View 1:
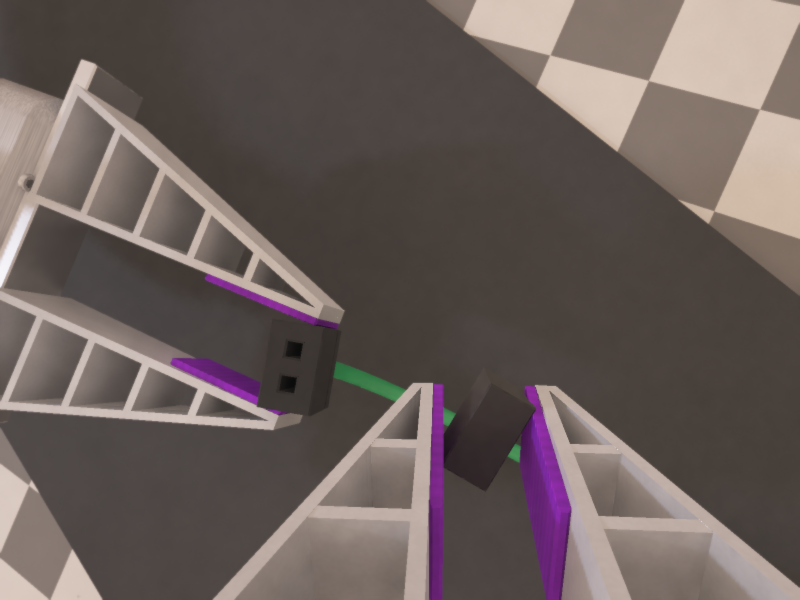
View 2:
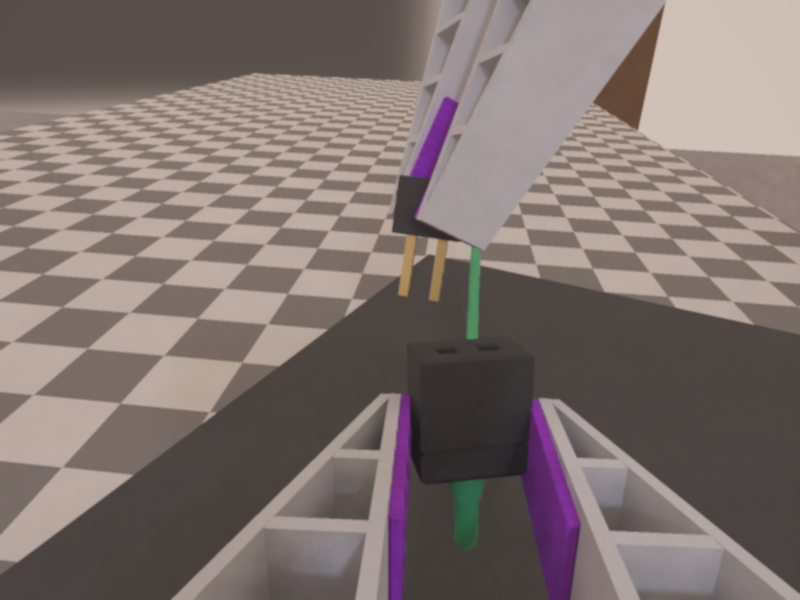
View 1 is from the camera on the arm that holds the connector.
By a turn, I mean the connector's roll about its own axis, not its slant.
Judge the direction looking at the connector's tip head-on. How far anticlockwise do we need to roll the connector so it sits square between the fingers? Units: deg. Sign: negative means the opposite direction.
-30

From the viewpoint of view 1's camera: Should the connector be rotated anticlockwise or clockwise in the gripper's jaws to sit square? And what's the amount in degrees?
Anticlockwise, 30°

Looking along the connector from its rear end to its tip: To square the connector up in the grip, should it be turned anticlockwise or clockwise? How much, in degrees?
Anticlockwise, 30°
